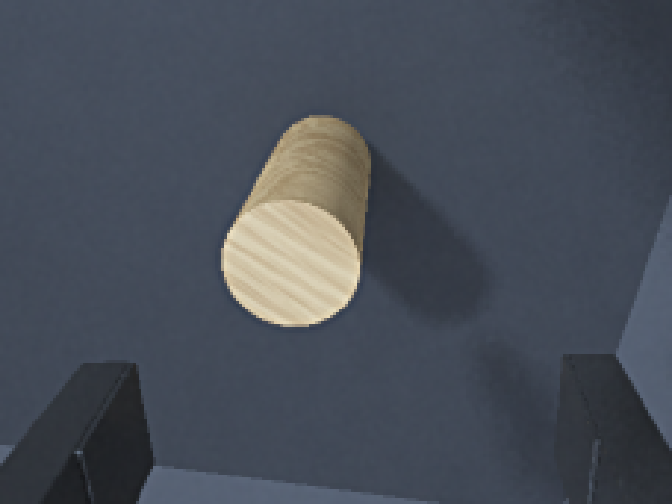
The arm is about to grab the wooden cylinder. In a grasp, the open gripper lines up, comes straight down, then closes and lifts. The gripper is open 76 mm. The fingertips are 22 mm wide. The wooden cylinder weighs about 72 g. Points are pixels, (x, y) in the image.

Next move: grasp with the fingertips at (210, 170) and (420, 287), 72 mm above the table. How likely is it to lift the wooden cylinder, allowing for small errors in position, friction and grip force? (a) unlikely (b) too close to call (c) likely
c
